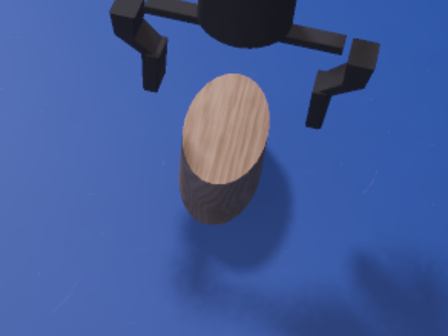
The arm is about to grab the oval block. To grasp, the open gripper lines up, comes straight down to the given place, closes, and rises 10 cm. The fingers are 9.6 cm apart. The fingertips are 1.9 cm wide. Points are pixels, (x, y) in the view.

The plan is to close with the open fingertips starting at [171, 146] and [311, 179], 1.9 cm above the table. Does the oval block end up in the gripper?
Yes
